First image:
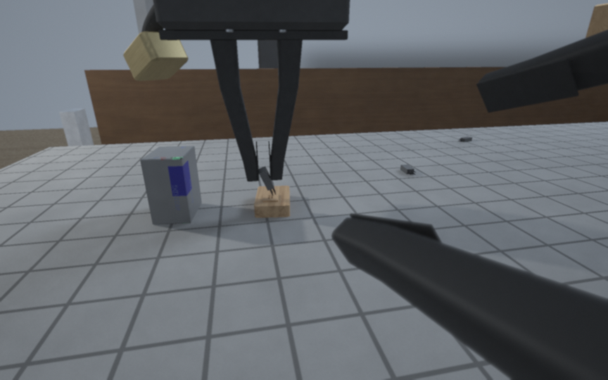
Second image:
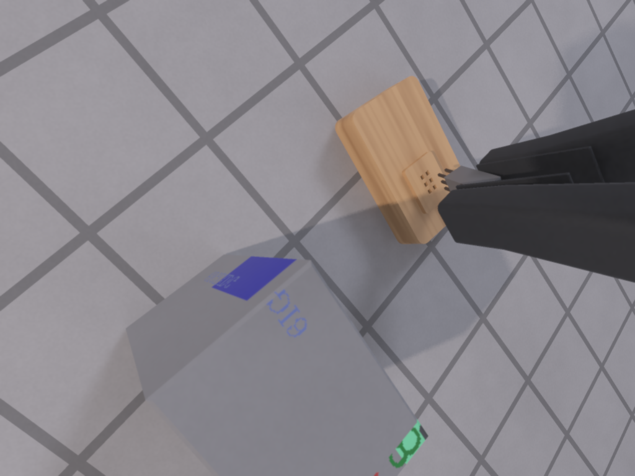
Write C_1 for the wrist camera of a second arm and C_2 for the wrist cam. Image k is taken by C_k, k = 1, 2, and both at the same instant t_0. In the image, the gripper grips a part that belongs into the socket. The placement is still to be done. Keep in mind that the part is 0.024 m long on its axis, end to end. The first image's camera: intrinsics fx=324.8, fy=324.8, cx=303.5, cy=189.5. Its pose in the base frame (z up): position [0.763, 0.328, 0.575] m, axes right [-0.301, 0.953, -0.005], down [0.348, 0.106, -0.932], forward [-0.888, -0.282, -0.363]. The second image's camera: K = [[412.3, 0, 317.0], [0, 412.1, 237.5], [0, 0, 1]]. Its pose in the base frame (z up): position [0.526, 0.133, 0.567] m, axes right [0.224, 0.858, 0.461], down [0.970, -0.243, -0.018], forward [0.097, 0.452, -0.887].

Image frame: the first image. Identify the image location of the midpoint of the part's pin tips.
(274, 193)
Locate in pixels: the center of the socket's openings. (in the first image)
(270, 196)
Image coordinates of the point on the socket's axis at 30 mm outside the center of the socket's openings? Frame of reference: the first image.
(269, 162)
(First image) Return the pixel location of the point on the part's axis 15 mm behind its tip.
(266, 179)
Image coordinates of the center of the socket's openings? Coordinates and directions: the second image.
(428, 182)
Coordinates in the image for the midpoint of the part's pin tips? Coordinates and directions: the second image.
(445, 179)
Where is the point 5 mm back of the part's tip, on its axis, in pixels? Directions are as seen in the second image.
(454, 182)
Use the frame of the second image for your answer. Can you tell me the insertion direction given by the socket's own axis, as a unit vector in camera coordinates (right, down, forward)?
[-0.46, 0.02, 0.89]
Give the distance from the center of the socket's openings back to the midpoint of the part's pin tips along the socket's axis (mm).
4
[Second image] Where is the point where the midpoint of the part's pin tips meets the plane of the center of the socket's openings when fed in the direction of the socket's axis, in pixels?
(436, 180)
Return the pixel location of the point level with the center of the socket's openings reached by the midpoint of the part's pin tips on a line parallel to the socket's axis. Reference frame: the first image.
(274, 197)
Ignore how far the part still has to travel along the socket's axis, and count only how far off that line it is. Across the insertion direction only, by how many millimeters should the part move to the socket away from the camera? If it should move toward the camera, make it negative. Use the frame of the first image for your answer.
+1 mm
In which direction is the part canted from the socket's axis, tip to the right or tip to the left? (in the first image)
right
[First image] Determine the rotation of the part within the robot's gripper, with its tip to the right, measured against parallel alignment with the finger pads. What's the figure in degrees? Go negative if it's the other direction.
+21
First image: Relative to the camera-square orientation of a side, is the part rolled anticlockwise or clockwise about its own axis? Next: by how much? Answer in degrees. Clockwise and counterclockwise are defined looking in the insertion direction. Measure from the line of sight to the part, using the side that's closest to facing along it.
Hard to tell from this view: probably between 28° clockwise and 39° anticlockwise. I'd look again from closer, or from another side.
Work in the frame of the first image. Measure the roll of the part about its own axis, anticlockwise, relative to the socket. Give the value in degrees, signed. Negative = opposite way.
+4
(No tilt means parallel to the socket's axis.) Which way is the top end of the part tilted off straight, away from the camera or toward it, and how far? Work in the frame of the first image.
Toward the camera, 9 degrees
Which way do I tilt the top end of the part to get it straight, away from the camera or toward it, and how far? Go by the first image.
Away from the camera, 9 degrees
